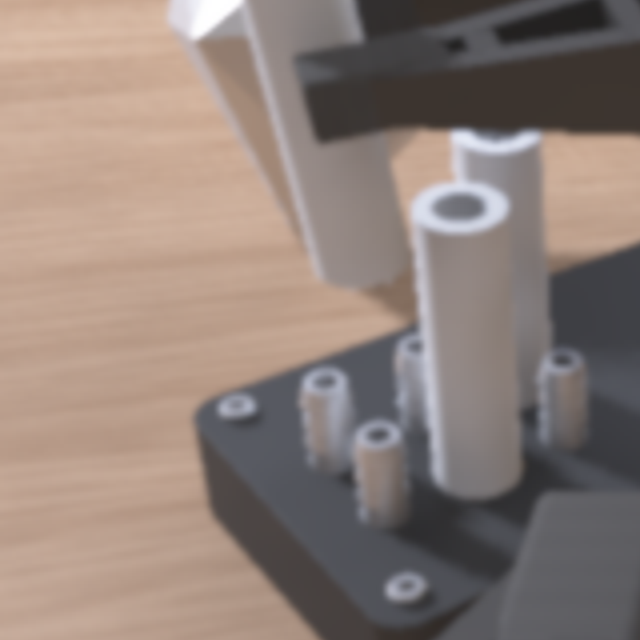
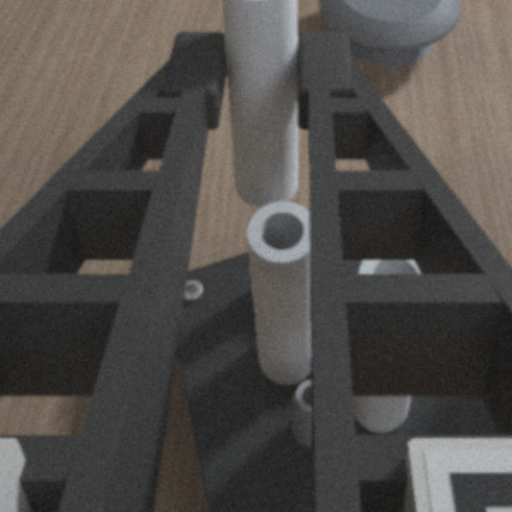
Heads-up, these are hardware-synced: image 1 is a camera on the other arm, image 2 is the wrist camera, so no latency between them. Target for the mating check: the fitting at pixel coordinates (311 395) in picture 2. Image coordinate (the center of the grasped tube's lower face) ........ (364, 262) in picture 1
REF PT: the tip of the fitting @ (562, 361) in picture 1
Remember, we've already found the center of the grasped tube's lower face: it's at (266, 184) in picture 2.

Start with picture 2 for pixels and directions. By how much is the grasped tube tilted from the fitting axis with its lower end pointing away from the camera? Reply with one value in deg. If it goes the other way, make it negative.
-7
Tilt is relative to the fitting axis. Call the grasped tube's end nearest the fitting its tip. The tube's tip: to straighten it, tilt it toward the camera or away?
Away, by 7°.
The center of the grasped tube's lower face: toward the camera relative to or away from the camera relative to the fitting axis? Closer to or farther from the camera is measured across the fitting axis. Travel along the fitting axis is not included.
away
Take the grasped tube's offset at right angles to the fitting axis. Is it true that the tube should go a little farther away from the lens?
No
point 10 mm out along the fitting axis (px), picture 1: (560, 299)
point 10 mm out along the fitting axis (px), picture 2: (311, 368)
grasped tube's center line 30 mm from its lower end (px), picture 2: (261, 45)
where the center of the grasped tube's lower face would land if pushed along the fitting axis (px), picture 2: (271, 263)
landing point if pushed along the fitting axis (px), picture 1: (382, 427)
